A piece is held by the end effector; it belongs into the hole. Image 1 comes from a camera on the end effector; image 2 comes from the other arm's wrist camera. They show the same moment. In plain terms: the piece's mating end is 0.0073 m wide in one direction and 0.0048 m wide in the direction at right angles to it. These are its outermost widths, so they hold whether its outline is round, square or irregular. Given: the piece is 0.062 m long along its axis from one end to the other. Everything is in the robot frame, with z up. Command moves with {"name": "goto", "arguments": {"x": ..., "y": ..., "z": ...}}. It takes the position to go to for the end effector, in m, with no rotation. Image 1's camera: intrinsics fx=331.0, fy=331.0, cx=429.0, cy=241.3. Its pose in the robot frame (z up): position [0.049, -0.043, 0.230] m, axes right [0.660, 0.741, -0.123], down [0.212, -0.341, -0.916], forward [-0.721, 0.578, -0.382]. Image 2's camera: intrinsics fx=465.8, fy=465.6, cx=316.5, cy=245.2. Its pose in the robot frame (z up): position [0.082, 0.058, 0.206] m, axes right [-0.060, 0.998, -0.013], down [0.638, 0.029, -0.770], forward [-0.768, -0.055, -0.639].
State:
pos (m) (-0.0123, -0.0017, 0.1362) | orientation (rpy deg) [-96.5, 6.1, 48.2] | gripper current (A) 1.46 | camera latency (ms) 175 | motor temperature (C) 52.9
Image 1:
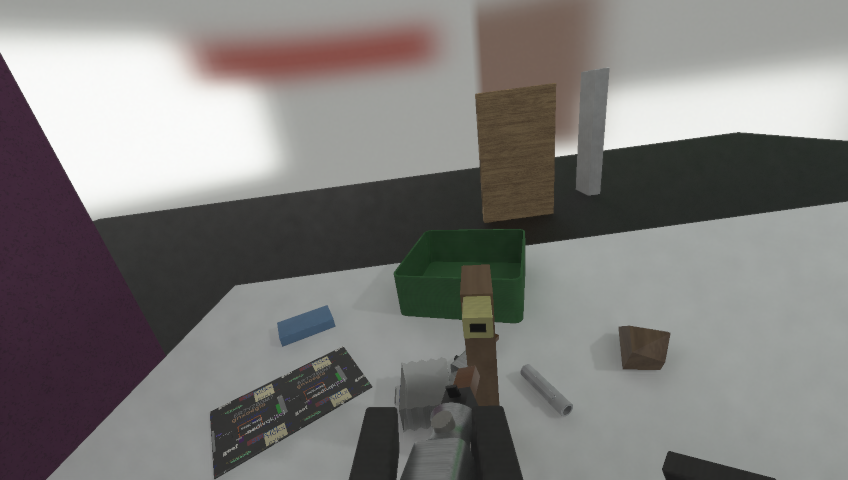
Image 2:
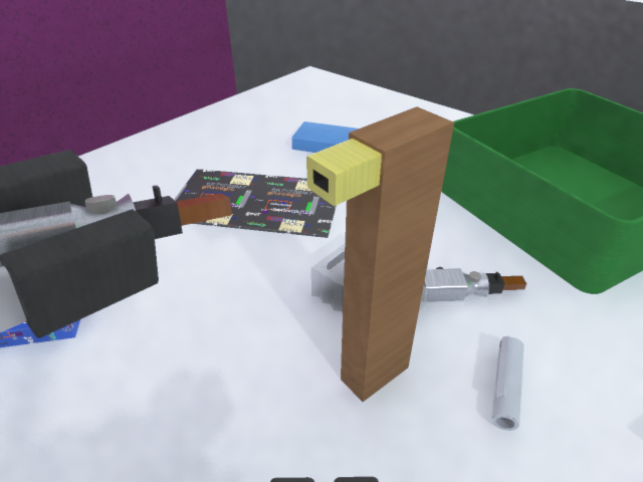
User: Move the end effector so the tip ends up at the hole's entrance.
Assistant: {"name": "goto", "arguments": {"x": -0.0297, "y": 0.0234, "z": 0.1335}}
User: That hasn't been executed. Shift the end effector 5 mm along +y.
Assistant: {"name": "goto", "arguments": {"x": -0.0123, "y": 0.0033, "z": 0.1362}}
